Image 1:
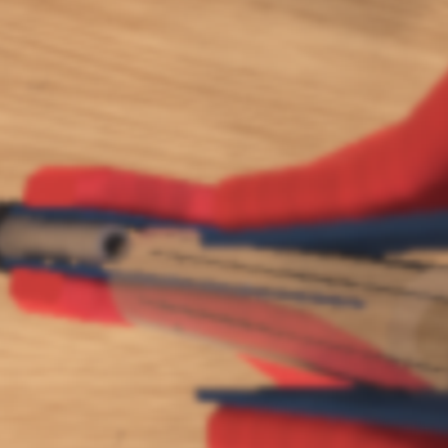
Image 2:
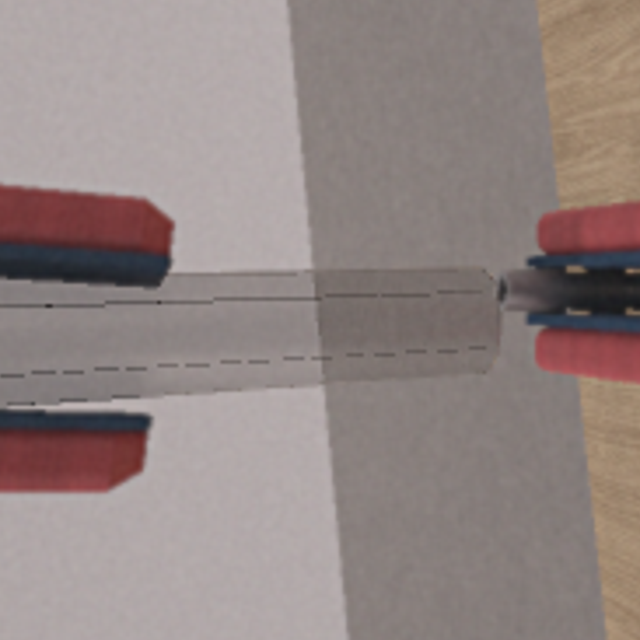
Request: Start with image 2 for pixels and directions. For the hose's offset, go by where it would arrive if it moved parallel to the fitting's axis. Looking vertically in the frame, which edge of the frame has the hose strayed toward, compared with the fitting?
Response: The bottom edge

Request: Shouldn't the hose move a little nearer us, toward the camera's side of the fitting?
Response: No

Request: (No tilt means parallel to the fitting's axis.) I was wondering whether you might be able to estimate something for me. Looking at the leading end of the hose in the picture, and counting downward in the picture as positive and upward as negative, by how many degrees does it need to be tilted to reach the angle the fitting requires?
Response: +2°

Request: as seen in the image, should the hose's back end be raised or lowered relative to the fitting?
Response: it should be raised.

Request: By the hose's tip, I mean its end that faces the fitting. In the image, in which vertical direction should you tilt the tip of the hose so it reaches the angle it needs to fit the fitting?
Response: Down
